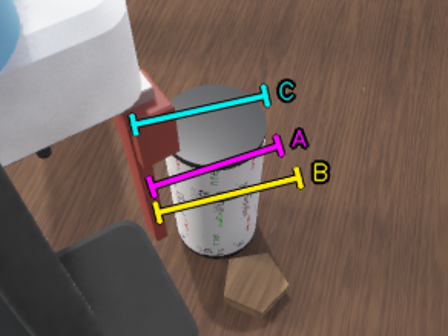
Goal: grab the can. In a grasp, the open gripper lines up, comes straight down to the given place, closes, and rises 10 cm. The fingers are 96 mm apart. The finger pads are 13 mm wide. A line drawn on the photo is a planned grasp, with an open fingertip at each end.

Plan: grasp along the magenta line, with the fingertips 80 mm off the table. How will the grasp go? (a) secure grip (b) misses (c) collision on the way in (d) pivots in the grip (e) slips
a
